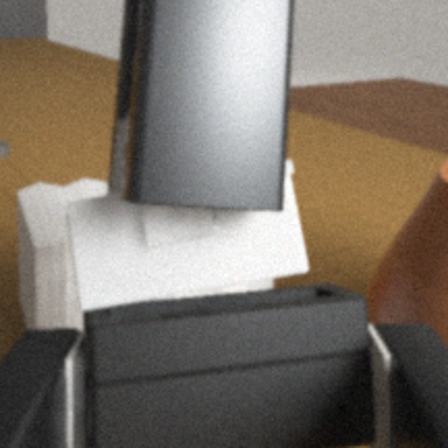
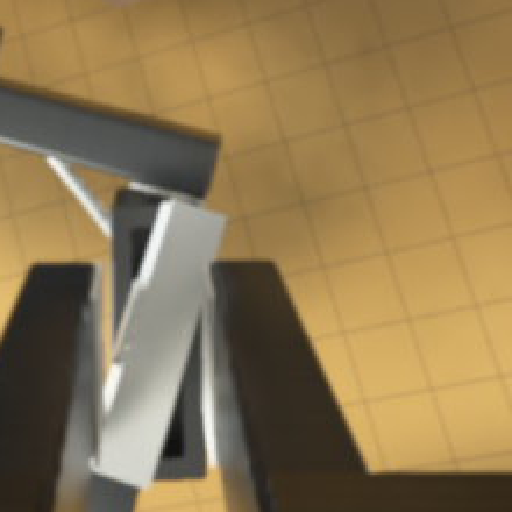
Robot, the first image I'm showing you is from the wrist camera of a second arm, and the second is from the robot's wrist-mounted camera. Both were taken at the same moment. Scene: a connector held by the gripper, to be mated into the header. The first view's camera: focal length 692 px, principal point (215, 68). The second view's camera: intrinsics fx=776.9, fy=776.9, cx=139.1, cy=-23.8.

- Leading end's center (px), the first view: (195, 288)
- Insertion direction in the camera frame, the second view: [0.01, 0.13, 0.99]

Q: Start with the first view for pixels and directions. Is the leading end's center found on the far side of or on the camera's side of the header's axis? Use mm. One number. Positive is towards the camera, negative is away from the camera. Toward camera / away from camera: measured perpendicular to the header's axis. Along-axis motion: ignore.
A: 1.8
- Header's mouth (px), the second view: (157, 340)

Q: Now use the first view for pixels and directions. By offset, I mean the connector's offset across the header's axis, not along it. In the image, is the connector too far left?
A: Yes

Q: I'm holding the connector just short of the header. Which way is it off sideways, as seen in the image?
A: Left.
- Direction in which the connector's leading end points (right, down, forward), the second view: [-0.05, 0.24, 0.97]

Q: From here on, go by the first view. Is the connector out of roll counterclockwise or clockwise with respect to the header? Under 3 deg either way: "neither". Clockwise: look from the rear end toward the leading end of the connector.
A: Clockwise
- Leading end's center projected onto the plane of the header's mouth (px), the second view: (152, 311)
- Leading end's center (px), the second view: (153, 316)
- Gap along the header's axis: 2.8 mm
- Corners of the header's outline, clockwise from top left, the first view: (106, 308), (319, 287), (339, 295), (111, 318)
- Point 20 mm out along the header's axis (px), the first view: (217, 185)

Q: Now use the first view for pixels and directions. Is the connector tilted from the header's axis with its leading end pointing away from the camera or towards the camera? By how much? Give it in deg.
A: Towards, 2 deg

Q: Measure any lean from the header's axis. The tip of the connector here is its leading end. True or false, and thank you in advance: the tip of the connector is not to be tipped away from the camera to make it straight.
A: False

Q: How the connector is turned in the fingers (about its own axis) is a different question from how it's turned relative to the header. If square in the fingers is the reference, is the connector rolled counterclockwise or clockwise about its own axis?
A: Clockwise
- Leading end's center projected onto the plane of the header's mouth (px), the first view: (196, 305)
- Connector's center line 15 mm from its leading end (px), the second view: (159, 334)
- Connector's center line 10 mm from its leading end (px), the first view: (185, 229)

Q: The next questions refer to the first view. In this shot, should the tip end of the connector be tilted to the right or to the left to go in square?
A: It should be tilted to the left.

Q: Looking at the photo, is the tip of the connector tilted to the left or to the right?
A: To the right.
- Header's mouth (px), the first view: (223, 301)
